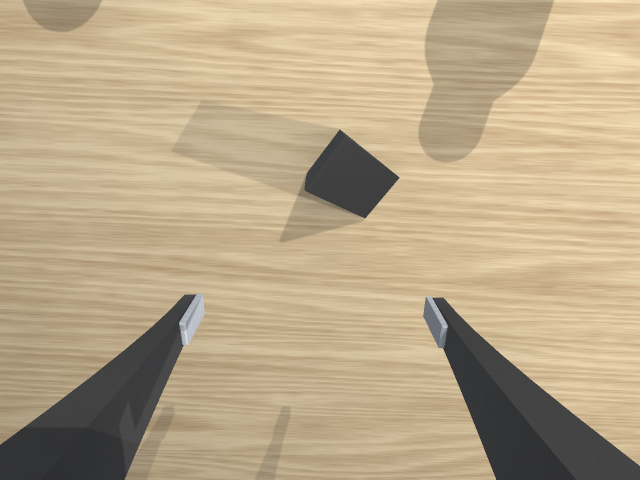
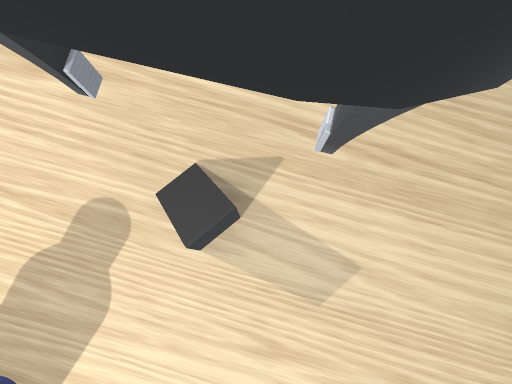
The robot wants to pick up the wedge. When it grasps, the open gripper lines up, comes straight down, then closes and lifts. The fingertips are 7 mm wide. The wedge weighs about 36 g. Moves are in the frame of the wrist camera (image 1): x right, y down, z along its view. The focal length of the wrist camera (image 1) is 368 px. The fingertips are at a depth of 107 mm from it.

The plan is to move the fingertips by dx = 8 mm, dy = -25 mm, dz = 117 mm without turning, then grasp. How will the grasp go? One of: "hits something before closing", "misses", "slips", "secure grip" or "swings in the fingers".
misses

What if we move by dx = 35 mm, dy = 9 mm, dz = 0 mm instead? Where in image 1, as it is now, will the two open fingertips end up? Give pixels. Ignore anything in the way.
(324, 334) and (543, 336)

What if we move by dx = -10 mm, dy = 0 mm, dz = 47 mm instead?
(214, 283) and (367, 285)

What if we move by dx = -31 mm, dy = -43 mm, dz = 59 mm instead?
(176, 185) and (318, 187)

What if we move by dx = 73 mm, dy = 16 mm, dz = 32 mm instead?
(423, 330) and (591, 332)

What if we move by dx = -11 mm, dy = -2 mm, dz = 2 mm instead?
(170, 293) and (385, 296)

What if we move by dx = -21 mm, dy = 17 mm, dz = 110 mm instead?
(226, 300) and (335, 301)

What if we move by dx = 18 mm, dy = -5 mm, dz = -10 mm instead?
(260, 289) and (503, 292)

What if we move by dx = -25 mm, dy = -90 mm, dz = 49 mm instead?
(180, 70) and (331, 73)
